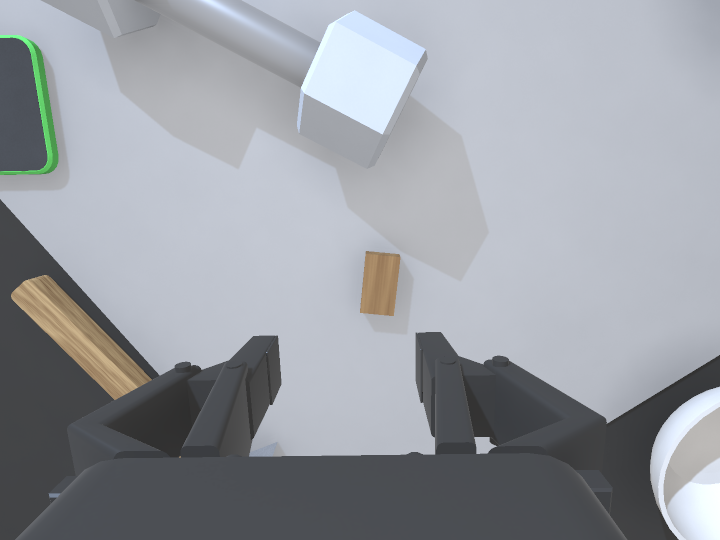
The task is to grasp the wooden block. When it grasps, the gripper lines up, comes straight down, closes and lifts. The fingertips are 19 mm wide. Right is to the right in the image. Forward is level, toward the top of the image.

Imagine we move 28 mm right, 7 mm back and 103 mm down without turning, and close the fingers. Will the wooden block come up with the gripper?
No.
